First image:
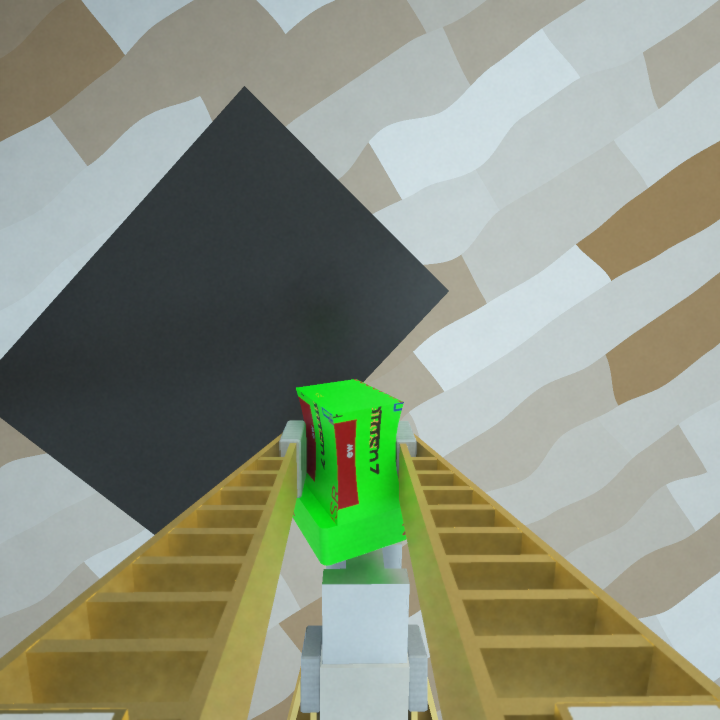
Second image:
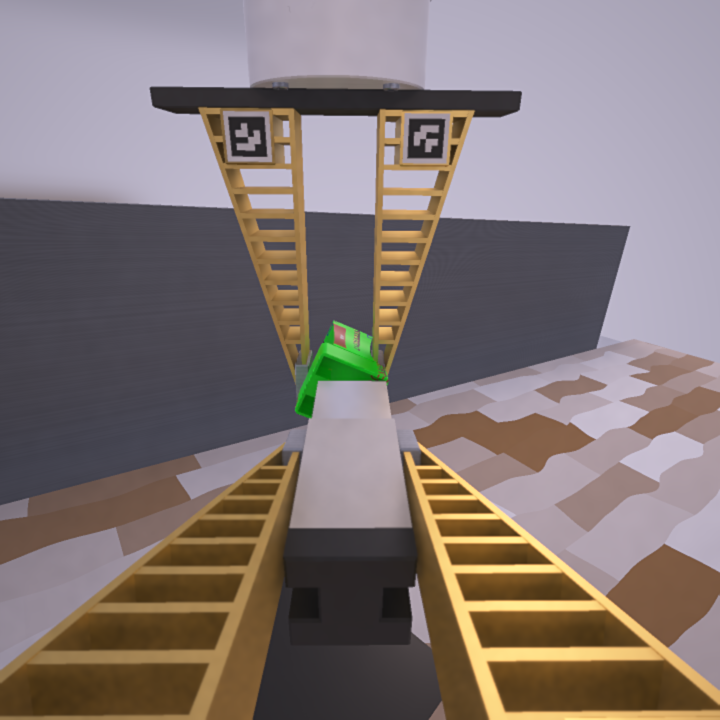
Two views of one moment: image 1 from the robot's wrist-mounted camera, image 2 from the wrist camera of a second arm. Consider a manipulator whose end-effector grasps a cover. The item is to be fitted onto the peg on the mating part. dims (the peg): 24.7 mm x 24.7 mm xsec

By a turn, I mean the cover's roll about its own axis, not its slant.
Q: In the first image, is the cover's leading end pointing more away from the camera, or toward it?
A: away
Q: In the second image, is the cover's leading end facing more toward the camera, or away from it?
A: toward
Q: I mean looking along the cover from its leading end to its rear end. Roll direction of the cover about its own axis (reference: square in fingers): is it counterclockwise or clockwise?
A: clockwise
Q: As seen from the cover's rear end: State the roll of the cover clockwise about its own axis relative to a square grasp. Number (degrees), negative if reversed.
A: -25
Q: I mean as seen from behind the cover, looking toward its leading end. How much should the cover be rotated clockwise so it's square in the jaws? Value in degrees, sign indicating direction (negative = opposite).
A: 25
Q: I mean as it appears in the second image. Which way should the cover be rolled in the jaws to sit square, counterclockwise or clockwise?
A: counterclockwise
